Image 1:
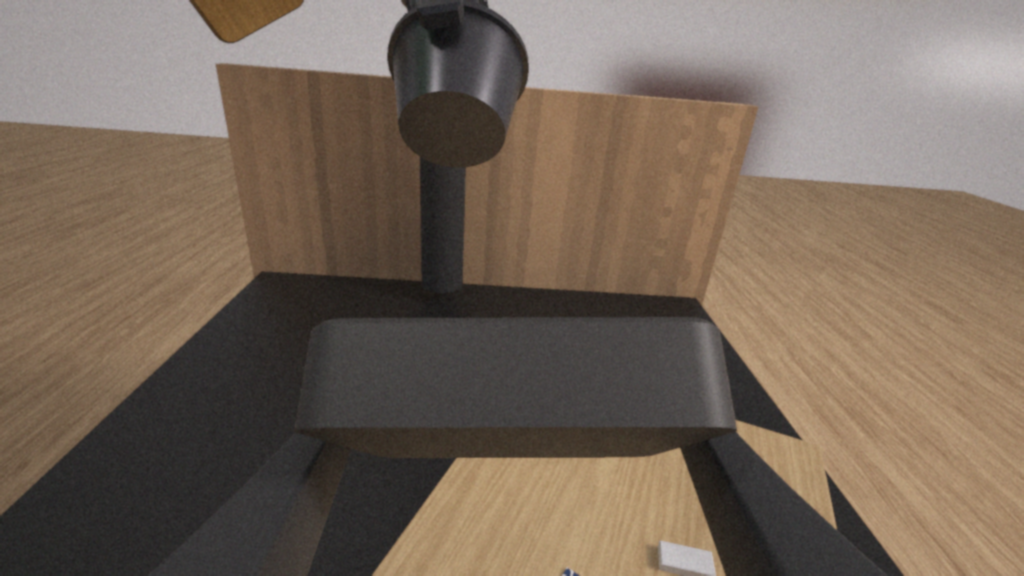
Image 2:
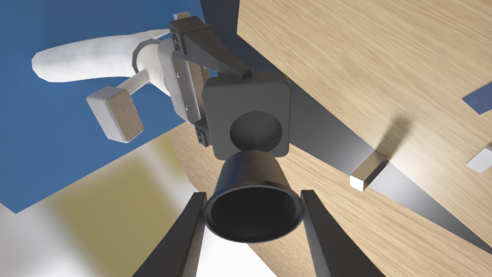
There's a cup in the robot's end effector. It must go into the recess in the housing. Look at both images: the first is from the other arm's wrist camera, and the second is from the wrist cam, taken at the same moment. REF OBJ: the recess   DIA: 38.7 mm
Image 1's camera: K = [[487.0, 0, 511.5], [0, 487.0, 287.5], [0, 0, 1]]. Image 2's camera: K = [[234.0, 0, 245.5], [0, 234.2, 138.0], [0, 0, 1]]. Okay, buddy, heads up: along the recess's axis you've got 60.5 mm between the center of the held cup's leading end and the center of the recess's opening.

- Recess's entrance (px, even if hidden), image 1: [548, 369]
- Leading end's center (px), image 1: [452, 132]
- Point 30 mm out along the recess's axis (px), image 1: [544, 244]
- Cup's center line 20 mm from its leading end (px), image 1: [458, 76]
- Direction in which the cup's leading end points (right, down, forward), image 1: [-0.02, 0.90, -0.43]
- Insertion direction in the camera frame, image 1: [0.00, 0.92, -0.39]
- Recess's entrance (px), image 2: [256, 134]
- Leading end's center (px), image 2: [250, 171]
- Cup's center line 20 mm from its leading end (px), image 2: [253, 208]
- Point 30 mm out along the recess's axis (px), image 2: [257, 162]
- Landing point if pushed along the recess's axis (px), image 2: [249, 107]
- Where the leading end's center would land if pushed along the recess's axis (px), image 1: [438, 366]

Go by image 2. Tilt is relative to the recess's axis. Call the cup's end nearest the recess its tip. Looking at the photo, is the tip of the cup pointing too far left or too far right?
It's pointing too far left.

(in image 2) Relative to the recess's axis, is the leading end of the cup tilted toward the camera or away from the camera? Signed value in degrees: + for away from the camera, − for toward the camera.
-1.4

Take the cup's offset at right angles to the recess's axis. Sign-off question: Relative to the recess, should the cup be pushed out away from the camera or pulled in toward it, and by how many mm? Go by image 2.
Out away from the camera, 22.7 mm

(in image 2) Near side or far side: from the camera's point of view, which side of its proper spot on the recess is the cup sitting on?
Near side

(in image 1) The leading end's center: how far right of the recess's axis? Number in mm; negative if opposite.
-22.9

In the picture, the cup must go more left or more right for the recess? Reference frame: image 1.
More right

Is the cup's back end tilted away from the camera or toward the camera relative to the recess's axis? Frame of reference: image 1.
Away

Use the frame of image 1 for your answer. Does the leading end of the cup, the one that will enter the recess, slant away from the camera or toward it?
toward
